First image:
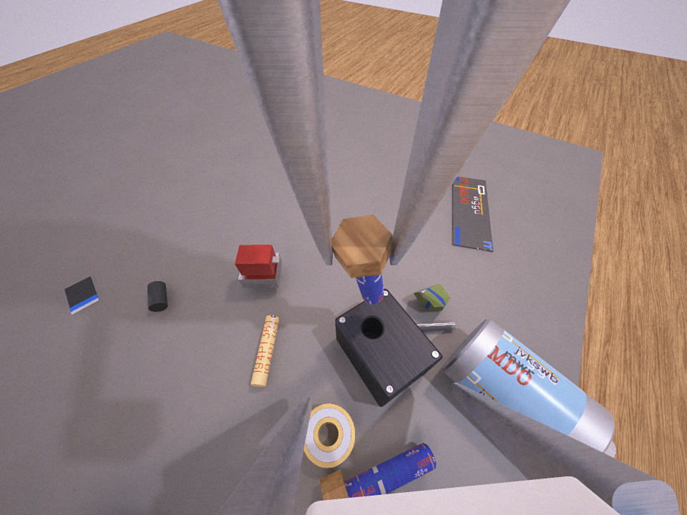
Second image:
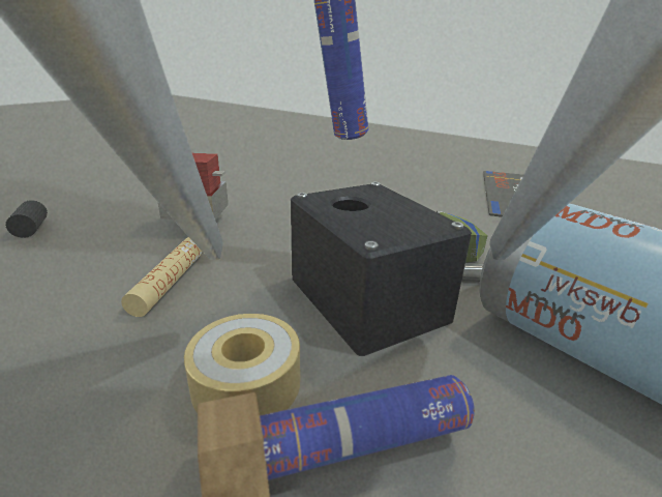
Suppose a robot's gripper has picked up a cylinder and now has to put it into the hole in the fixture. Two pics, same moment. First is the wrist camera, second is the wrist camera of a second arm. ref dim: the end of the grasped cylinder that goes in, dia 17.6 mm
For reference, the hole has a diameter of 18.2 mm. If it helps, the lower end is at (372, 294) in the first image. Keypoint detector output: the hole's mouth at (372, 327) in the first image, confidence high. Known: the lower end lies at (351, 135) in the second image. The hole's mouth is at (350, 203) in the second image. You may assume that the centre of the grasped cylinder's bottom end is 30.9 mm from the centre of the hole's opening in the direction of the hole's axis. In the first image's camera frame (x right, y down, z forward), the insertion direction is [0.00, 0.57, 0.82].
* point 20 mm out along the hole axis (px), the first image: (374, 318)
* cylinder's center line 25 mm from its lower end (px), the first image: (370, 282)
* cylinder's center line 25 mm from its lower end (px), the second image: (345, 83)
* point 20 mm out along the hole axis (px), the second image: (352, 164)
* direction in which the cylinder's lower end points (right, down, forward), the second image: [0.15, 0.83, 0.54]
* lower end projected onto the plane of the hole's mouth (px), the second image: (348, 193)
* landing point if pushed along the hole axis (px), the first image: (369, 310)

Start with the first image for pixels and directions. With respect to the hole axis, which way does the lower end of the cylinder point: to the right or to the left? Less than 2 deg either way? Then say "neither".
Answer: right

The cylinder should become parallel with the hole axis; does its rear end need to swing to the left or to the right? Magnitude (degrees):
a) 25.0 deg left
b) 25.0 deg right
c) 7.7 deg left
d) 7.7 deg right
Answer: d

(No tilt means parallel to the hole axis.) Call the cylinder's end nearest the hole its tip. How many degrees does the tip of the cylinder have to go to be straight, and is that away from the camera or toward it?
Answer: 9.3°, toward the camera

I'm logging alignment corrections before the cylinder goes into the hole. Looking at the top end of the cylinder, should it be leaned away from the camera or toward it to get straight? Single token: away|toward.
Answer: away

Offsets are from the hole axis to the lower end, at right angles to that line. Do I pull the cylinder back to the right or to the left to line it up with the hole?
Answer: right

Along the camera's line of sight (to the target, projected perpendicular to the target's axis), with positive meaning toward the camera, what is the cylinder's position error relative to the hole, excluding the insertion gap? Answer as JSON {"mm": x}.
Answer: {"mm": -14.6}

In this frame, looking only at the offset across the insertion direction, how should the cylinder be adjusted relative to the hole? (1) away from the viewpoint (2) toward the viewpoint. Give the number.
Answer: 2
